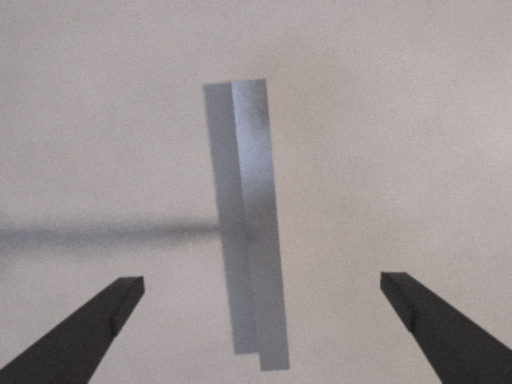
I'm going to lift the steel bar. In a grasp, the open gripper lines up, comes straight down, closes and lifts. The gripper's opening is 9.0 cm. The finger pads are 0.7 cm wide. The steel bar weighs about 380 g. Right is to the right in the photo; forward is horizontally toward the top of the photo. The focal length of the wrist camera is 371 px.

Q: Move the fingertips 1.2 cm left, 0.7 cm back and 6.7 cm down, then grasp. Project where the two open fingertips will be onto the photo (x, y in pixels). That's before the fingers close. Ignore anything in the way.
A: (161, 240) and (321, 236)

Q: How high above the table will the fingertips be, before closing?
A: 0.8 cm

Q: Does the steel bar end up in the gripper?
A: Yes

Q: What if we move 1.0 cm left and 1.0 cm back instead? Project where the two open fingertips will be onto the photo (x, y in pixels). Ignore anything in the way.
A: (122, 306) and (353, 303)

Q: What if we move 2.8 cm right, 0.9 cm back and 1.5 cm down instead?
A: (222, 286) and (433, 282)
